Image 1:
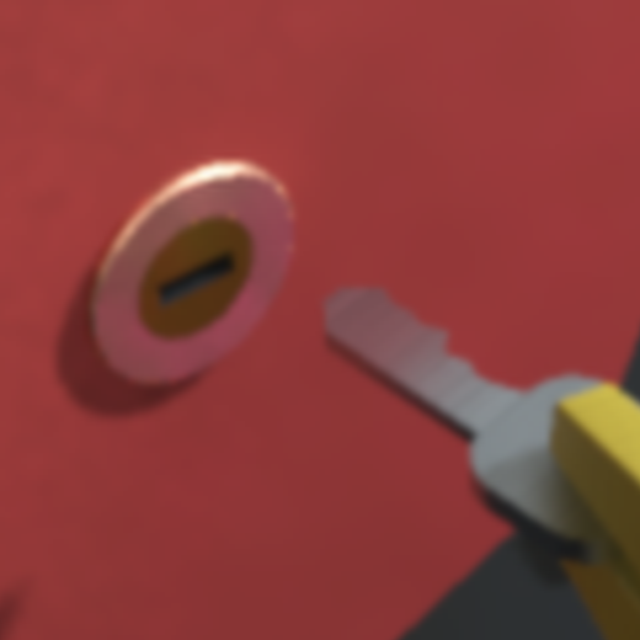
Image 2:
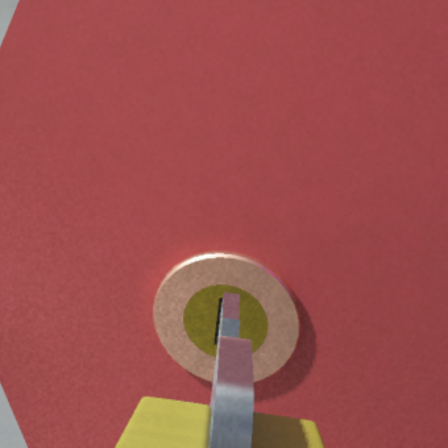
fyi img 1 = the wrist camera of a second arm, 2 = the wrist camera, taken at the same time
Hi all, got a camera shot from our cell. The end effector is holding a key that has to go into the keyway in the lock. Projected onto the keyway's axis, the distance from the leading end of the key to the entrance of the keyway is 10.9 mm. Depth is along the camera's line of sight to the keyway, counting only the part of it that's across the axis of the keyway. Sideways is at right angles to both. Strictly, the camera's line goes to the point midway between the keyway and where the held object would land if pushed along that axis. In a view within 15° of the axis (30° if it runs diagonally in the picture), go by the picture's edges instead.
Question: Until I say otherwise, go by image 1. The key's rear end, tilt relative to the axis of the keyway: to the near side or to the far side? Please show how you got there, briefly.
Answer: Leading end at (331, 302)
20 mm back along its center line: (482, 402)
If it were straight, that would be at (457, 406)
The difference has a component of 19.9 px to the far side
At about 5.87 px/mm, that's 19.9 / 5.87 = 3.4 mm
Its rear end leans asin(3.4 / 20) = 10° that way, so its leading end points to the near side
So: far side
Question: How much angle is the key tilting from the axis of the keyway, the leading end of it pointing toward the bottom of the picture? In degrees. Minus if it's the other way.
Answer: +6
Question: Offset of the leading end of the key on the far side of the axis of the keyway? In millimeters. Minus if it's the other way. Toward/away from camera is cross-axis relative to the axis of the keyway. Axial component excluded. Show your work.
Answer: Image 1: leading end at (331, 302), keyway at (196, 278)
Image 2: leading end at (228, 313), keyway at (225, 322)
Let g be the gap along the axis, d the offset away from image 1's camera, and s the offset downward in image 1
s ≈ -7.0 mm
In image 1 it looks 12.1 mm out along the axis: 0.77 g + 0.64 d + 0.01 s = 12.1
In image 2 it looks -1.5 mm out along the axis: 0.56 g - 0.52 d + 0.65 s = -1.5
Solving: g = 10.9 mm, d = 5.9 mm
So: +5.9
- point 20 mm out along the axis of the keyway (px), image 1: (314, 380)
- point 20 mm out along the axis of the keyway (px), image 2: (207, 403)
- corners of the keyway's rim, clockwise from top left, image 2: (219, 297), (236, 300), (230, 347), (213, 344)
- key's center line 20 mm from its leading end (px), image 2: (226, 382)
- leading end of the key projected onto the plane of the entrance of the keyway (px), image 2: (236, 276)
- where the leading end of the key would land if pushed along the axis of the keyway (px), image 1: (267, 249)
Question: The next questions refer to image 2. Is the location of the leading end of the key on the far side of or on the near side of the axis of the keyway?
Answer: near side
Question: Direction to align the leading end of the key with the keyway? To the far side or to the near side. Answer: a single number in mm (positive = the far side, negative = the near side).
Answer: +9.1
